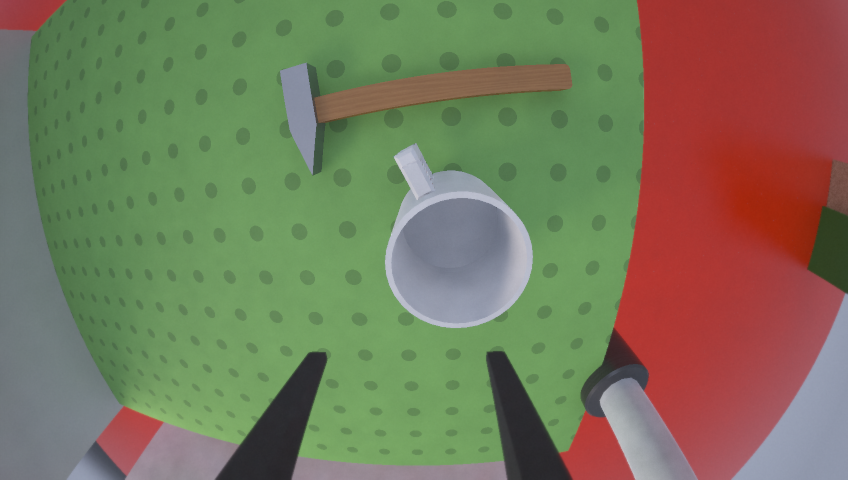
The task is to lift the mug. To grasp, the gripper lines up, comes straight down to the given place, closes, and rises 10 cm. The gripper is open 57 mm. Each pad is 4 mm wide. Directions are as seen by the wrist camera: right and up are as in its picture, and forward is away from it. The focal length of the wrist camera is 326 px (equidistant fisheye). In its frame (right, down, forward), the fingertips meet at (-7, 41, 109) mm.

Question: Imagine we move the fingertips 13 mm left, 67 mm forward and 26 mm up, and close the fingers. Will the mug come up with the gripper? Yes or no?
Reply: No

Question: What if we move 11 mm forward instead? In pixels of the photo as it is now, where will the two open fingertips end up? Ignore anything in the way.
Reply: (334, 346) and (481, 345)

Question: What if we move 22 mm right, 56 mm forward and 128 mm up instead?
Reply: (400, 84) and (502, 83)

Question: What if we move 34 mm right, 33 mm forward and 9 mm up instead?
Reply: (420, 314) and (544, 309)

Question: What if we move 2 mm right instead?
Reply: (332, 356) and (491, 354)
